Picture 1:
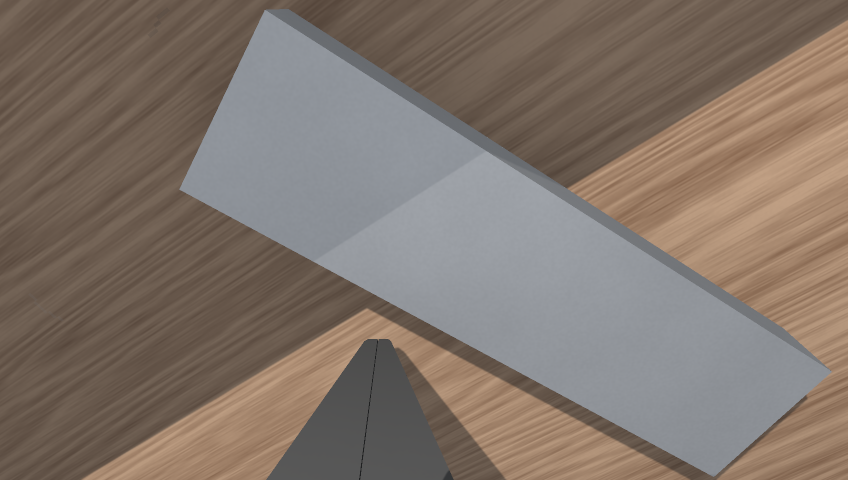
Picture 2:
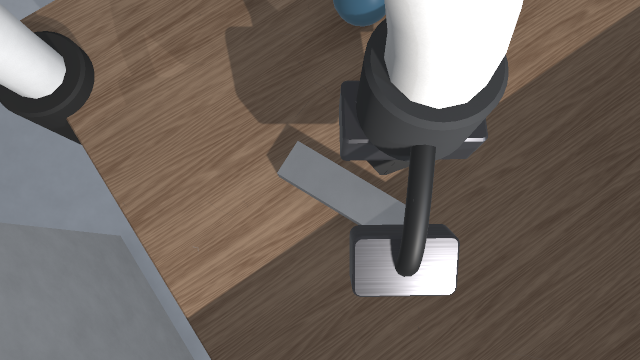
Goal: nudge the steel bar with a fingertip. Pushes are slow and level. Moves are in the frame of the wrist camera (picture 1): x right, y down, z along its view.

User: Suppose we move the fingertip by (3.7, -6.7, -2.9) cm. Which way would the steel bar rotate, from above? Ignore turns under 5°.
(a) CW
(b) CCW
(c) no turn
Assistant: a
